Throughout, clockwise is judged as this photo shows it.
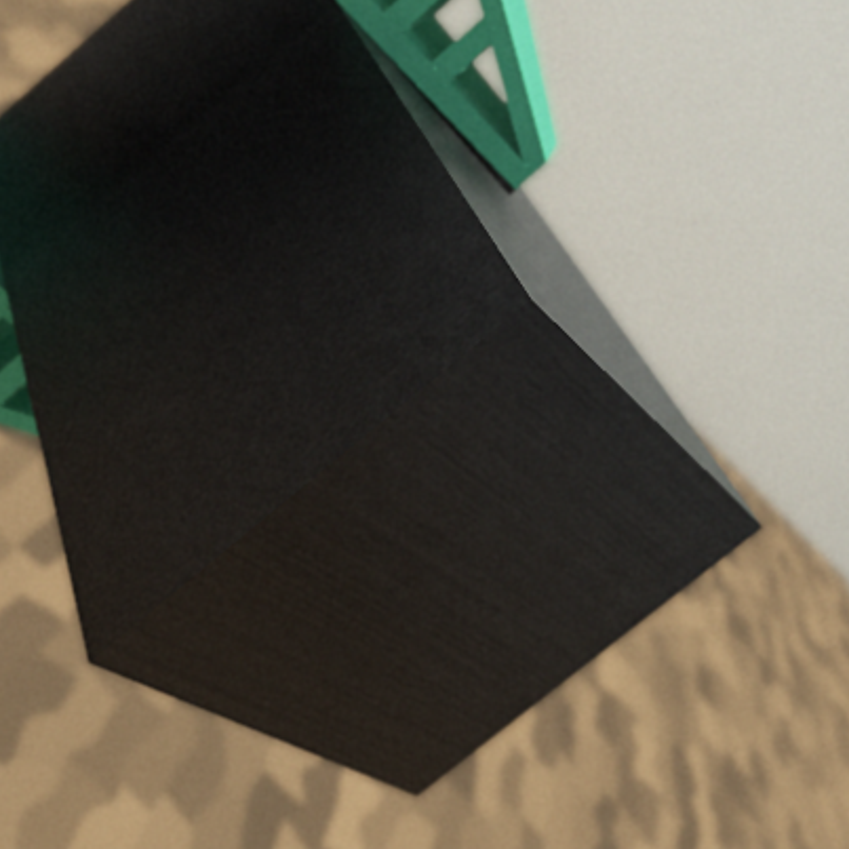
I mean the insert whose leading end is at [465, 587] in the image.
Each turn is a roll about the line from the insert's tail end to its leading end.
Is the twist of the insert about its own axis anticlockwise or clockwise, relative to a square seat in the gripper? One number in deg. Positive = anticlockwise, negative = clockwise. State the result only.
-7
